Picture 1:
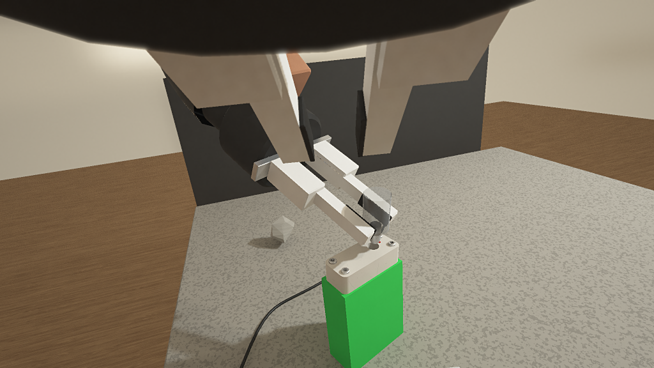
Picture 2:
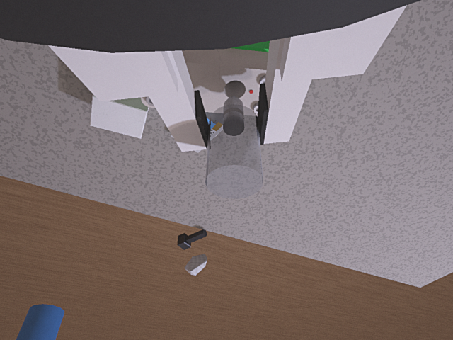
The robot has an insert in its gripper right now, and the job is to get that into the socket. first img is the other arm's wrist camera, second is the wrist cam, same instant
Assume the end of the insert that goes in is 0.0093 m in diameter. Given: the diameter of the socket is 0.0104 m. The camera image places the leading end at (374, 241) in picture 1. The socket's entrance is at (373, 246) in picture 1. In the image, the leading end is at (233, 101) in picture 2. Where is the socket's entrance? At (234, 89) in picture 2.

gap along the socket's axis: 6 mm
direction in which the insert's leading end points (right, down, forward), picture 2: [0.01, -0.79, 0.61]
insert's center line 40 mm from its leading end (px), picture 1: (376, 201)
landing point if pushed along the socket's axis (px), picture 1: (374, 247)
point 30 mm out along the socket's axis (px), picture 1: (373, 215)
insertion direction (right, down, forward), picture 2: [-0.03, -0.75, 0.66]
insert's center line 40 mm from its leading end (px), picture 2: (234, 168)
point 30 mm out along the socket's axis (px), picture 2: (238, 131)
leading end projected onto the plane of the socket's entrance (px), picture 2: (232, 94)

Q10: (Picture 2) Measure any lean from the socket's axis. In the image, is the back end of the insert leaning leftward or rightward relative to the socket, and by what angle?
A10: Leftward, 2.5°

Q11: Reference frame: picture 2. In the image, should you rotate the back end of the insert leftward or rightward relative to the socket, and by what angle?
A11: Rightward, 2.5°

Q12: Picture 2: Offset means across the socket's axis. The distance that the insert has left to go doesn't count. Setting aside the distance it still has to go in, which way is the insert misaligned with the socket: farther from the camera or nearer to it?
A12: Farther

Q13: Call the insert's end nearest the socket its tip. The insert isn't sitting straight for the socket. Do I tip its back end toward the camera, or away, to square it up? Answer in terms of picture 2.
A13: Toward

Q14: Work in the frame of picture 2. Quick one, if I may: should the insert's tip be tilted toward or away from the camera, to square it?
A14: Away

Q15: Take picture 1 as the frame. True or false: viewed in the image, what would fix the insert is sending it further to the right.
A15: False
